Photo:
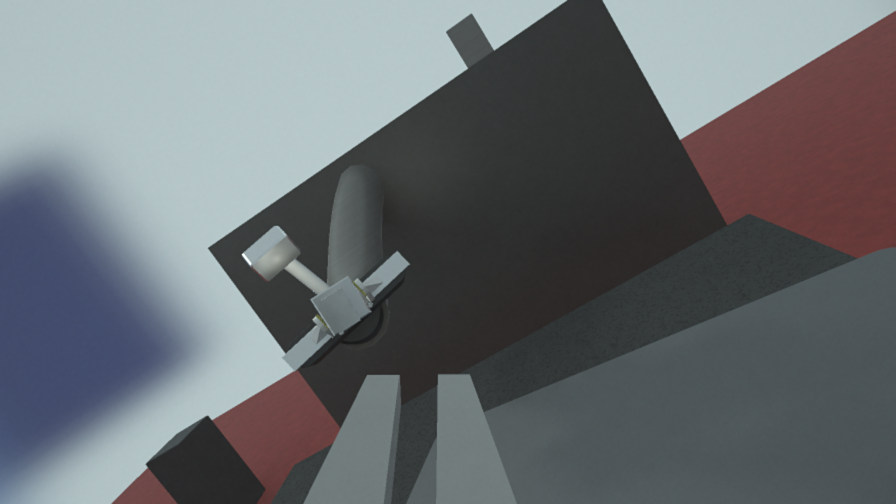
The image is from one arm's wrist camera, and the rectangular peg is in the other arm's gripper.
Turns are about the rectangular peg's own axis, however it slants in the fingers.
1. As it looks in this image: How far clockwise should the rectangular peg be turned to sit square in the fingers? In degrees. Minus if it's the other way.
-11
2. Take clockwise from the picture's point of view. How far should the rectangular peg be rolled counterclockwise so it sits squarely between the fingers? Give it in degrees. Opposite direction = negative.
11
